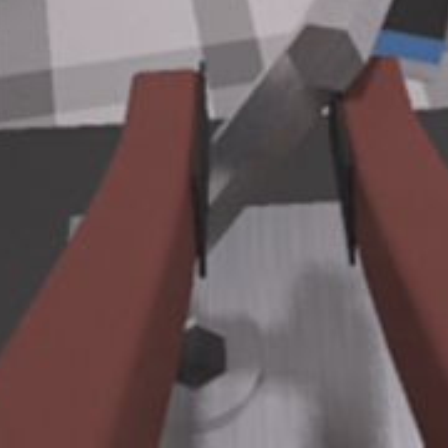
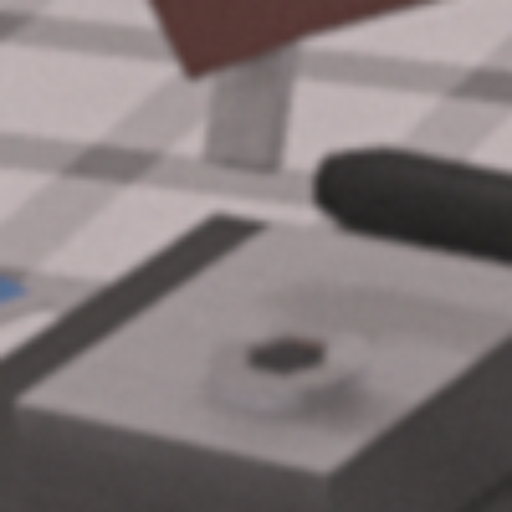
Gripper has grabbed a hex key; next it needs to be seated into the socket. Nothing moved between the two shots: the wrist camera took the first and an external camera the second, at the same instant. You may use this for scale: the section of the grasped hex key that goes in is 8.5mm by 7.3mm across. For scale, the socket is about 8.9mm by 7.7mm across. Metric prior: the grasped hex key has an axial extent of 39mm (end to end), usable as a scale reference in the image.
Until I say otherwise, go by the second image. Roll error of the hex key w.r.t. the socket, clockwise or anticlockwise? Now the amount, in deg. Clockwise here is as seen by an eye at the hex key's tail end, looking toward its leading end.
clockwise, 23°
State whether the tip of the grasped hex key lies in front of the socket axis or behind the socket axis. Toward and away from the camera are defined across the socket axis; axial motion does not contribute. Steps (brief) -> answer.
The second image: leading end at (241, 168), socket at (286, 355)
The first image: leading end at (182, 232), socket at (195, 353)
Let g be the gap along the axis, d the offset away from the second image's camera, and s the offset to the right in the second image
s ≈ -3.2 mm
In the second image it looks 19.8 mm out along the axis: 0.9 g + 0.43 d = 19.8
In the first image it looks -0.4 mm across the axis (right is positive): 0.86 d + 0.51 s = -0.4
Solving: g = 21.3 mm, d = 1.4 mm
Answer: behind
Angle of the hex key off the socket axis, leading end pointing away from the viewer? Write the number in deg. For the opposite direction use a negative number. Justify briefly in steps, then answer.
If it were straight, the hex key would be seen about 67° from end-on
It's seen about 95° from end-on
Its tail end leans 95 - 67 = 28° away from the viewer, so its leading end points toward the viewer
Answer: -28
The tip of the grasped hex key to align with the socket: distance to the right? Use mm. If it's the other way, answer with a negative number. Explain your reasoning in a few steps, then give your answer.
Leading end at (241, 168), socket at (286, 355)
Gap along the axis ≈ 21.3 mm
Pushed straight in, it lands at (255, 351)
Its miss has a component of 30.2 px to the left
Scale that way ≈ 9.43 px/mm
Offset = 30.2 / 9.43 = 3.2 mm
Answer: 3.2
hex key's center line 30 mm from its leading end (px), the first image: (312, 65)
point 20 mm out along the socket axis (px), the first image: (188, 264)
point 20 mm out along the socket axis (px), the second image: (273, 182)
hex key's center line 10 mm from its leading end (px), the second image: (255, 73)
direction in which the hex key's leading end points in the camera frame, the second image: [-0.14, 0.99, -0.01]
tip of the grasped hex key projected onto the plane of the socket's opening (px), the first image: (190, 329)
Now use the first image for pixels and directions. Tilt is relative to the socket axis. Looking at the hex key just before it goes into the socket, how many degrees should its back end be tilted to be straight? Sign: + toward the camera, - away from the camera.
+3°
